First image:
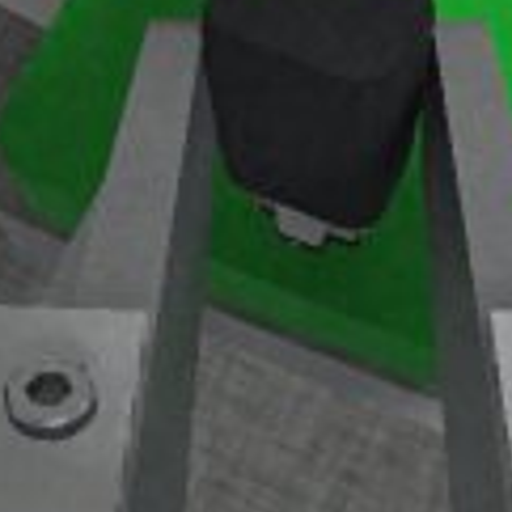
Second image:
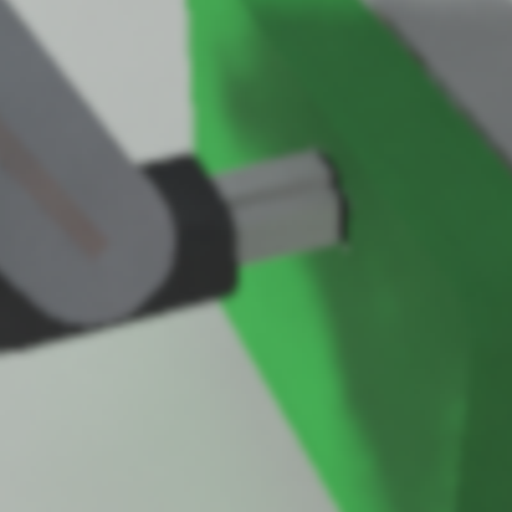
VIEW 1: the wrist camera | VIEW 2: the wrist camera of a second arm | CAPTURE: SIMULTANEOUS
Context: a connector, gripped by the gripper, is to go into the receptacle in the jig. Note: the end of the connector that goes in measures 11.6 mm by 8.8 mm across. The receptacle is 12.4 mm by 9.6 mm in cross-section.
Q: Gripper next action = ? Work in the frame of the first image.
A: It's lined up and straight, so slide it straight in.
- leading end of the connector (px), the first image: (318, 199)
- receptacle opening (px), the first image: (317, 199)
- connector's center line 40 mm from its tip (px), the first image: (318, 44)
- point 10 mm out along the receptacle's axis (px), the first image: (317, 168)
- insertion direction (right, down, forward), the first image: [0.00, 0.53, 0.85]
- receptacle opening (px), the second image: (329, 197)
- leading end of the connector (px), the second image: (323, 196)
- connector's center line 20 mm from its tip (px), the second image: (179, 231)
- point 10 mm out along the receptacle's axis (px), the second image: (258, 215)
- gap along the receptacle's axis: 1 mm
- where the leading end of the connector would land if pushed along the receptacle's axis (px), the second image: (329, 195)
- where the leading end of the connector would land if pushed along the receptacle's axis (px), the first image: (318, 202)
